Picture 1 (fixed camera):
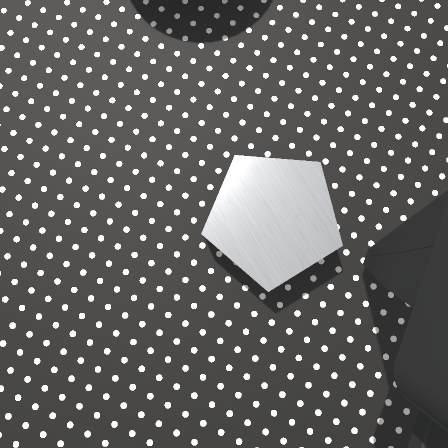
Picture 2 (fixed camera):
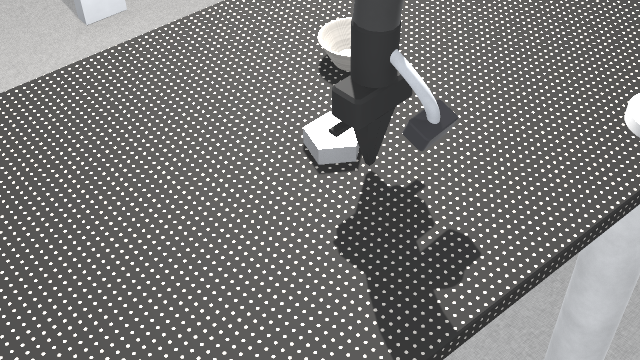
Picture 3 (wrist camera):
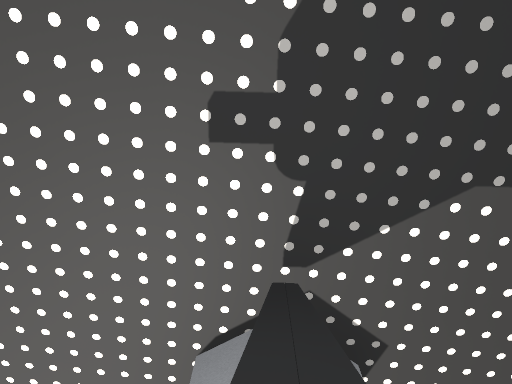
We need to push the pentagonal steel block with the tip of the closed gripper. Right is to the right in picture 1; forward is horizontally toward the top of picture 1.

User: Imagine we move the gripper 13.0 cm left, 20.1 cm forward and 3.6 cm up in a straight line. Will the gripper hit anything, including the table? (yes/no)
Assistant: yes
